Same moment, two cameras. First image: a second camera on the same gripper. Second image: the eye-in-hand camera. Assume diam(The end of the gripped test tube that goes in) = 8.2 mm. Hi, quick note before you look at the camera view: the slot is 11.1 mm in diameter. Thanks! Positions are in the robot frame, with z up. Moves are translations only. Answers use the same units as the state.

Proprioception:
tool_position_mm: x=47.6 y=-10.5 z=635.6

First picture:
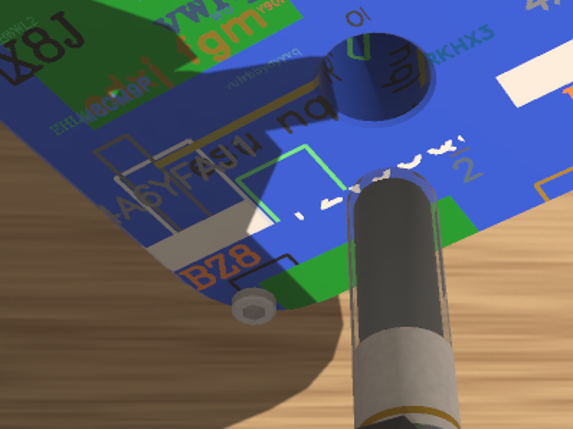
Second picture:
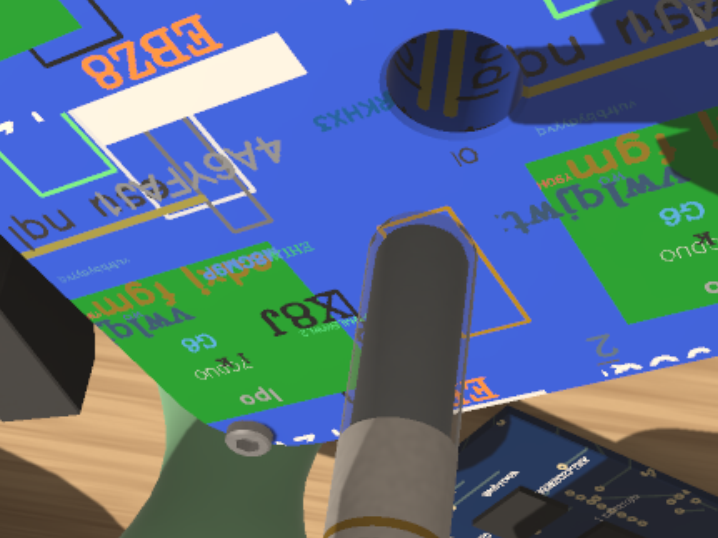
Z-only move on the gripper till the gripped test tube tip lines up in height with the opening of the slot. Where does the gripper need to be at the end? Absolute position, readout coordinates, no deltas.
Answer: x=47.6 y=-10.5 z=619.2
